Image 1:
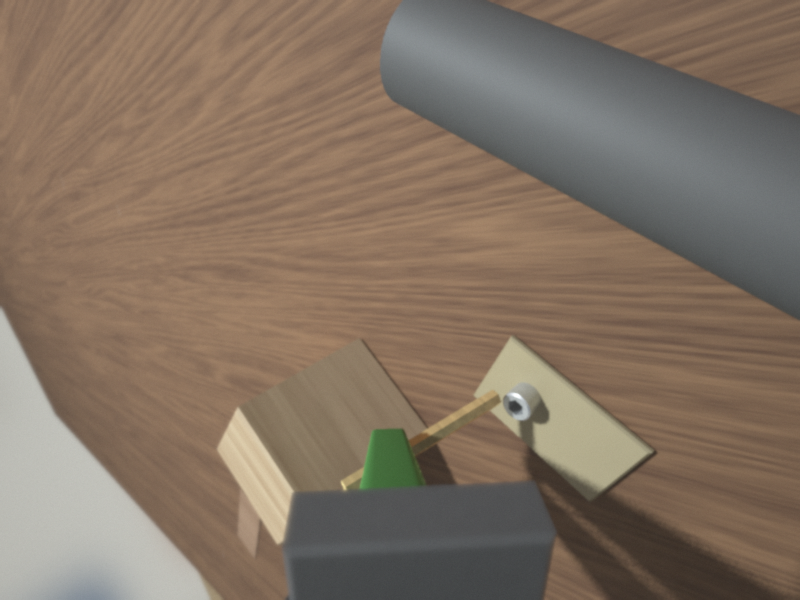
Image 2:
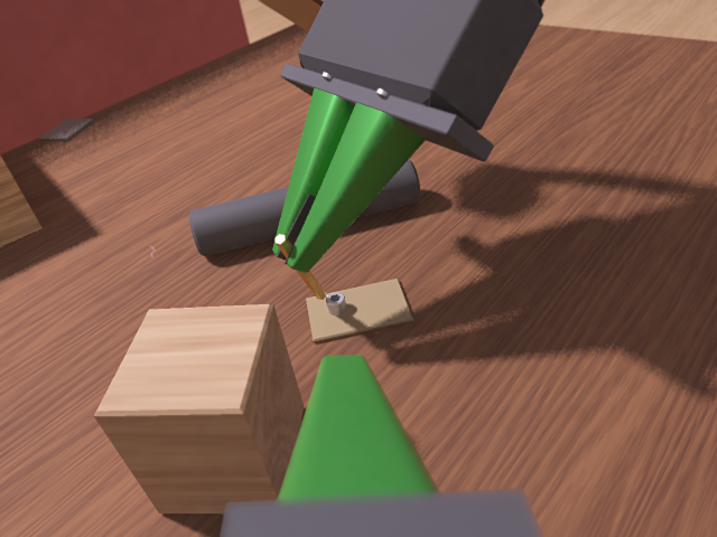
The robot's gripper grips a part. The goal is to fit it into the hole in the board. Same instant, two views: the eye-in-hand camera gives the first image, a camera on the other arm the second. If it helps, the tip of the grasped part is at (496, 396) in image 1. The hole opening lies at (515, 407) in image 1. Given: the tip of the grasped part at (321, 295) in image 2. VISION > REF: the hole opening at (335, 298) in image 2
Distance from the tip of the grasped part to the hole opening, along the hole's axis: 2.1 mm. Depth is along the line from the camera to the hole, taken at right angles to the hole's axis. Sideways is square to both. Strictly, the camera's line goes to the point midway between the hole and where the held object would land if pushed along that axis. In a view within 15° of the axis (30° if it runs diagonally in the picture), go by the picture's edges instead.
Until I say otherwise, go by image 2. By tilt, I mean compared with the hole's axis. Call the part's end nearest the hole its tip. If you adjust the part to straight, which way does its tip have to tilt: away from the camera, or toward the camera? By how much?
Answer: Toward the camera, 18 degrees

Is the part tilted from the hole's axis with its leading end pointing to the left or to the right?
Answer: Right

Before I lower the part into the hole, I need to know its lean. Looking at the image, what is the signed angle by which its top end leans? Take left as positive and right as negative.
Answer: 13°

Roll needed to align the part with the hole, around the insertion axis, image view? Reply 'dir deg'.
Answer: cw 24
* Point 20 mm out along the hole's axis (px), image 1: (471, 451)
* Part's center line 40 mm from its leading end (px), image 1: (360, 479)
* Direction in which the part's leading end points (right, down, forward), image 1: [0.85, -0.42, 0.32]
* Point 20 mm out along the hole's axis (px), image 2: (327, 260)
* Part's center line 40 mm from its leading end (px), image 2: (284, 245)
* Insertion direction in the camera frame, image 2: [0.13, 0.77, 0.62]
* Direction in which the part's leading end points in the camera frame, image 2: [0.28, 0.49, 0.83]
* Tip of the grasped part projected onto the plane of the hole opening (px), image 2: (322, 299)
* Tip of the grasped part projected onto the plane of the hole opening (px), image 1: (501, 392)

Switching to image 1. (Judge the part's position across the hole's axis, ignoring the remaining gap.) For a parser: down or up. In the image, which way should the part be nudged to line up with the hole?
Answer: down

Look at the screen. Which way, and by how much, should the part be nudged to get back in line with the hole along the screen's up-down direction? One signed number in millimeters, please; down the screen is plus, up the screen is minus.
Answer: +5 mm
